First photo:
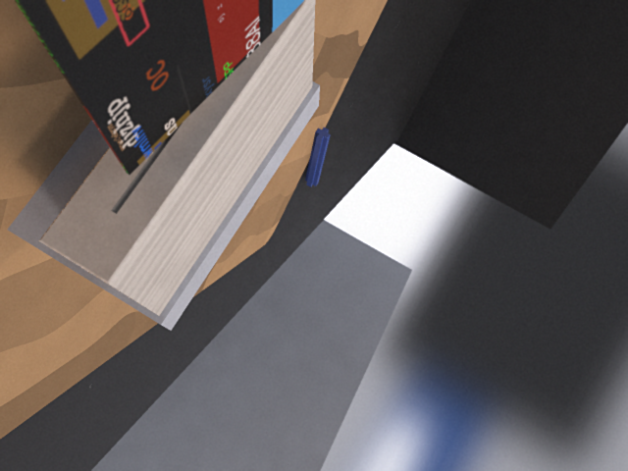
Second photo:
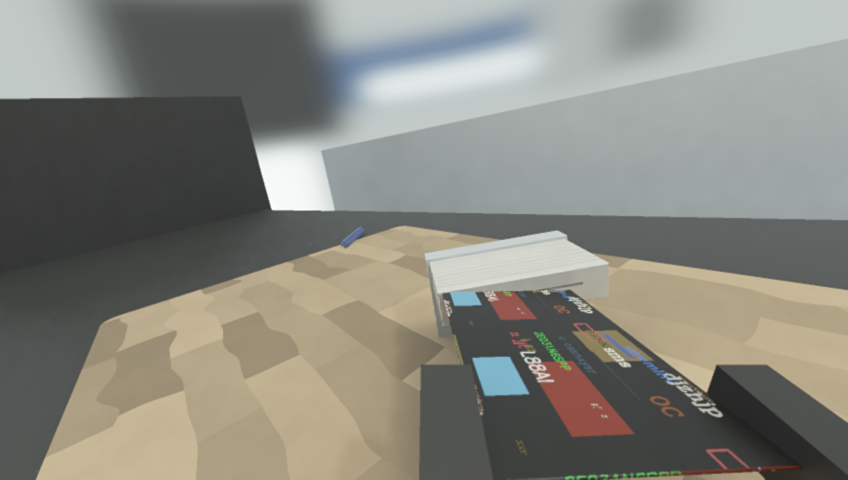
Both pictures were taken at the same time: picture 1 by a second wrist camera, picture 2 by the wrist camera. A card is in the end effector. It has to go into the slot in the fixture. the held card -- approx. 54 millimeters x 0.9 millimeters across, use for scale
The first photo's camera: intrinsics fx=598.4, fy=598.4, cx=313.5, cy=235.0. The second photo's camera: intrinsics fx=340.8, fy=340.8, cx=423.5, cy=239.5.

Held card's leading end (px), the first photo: (225, 76)
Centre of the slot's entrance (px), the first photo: (195, 100)
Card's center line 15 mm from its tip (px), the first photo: (219, 31)
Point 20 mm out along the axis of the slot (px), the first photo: (174, 40)
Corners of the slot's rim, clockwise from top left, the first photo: (262, 2), (267, 4), (119, 209), (114, 206)
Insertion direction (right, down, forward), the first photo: [-0.02, 0.27, 0.96]
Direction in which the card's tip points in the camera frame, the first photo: [-0.07, 0.26, 0.96]
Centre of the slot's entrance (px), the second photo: (520, 294)
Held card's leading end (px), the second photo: (506, 291)
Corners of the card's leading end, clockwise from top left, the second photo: (445, 292), (567, 289), (566, 291), (445, 294)
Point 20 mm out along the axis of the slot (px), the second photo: (539, 316)
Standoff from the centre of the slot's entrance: 2.3 mm
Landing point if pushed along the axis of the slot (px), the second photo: (504, 289)
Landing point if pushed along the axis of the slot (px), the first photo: (227, 82)
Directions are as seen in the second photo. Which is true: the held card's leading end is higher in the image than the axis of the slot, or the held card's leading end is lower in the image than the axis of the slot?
Higher
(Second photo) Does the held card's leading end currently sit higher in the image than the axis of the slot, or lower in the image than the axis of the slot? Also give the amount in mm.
Higher, 2.2 mm
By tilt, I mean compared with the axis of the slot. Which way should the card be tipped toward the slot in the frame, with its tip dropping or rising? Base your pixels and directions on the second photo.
rising
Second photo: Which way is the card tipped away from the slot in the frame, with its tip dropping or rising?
dropping
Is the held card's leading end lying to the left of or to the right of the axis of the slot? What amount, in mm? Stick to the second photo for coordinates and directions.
Left, 7.0 mm
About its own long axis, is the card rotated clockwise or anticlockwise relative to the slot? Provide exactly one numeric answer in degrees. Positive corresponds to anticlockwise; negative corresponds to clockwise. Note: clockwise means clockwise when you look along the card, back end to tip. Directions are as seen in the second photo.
-9
